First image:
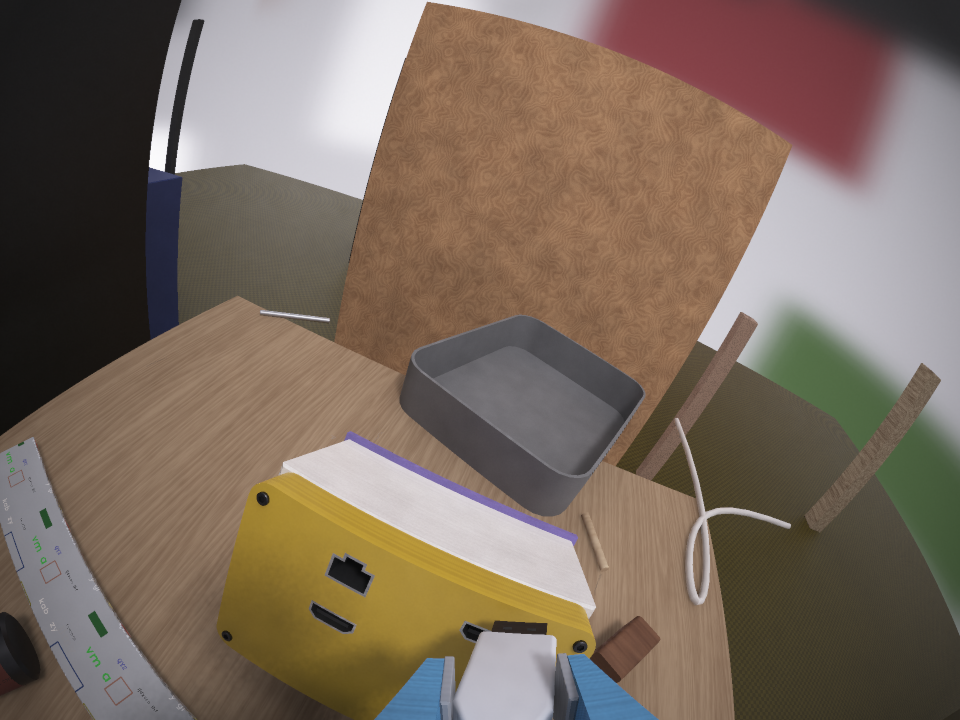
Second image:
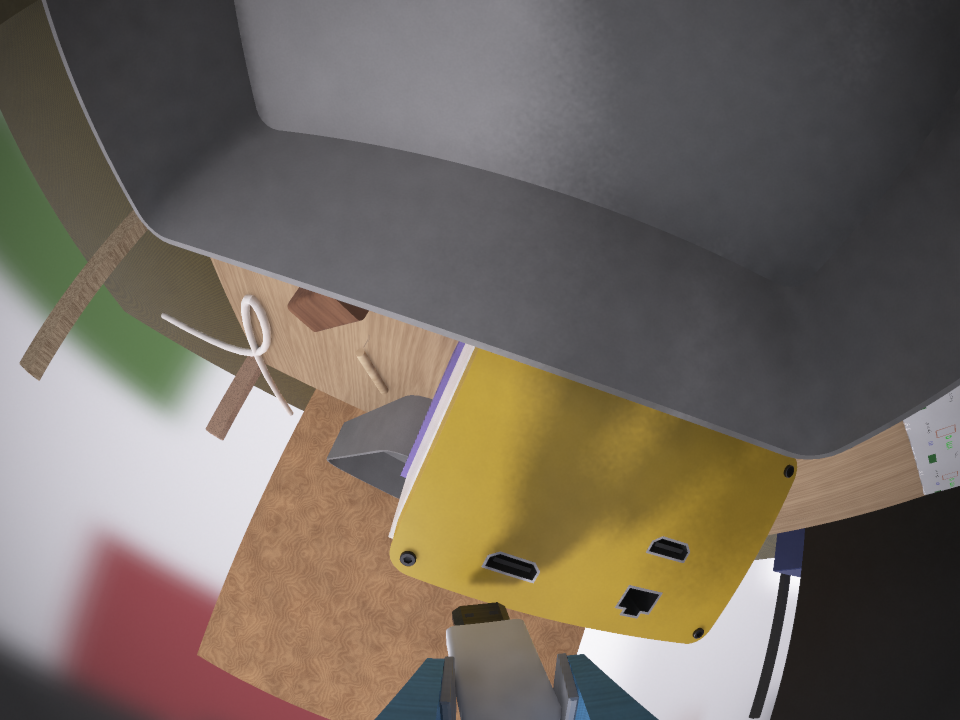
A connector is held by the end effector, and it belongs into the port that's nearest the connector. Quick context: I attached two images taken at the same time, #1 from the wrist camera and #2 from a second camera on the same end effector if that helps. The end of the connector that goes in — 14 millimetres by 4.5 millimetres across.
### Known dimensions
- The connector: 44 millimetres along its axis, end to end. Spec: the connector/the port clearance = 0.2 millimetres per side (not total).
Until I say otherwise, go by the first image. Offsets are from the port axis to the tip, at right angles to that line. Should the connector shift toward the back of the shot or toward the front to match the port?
Toward the back
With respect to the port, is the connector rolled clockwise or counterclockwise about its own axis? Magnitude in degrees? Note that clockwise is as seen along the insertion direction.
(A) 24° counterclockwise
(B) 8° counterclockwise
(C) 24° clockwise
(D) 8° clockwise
A
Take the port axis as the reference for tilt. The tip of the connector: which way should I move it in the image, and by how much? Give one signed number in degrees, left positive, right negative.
6°
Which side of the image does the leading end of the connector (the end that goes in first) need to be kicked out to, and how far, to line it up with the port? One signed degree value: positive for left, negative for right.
6°
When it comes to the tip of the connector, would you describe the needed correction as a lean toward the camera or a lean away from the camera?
Toward
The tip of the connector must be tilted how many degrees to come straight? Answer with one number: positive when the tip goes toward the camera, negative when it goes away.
+5°
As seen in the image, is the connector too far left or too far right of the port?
Too far right
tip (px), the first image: (520, 628)
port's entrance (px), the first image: (485, 637)
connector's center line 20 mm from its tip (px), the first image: (512, 668)
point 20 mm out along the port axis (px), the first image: (480, 679)
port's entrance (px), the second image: (512, 566)
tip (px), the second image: (478, 609)
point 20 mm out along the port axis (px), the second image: (525, 609)
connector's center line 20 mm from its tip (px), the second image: (494, 663)
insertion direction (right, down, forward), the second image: [-0.07, -0.05, 1.00]
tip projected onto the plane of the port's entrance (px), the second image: (476, 594)
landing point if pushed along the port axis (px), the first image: (520, 614)
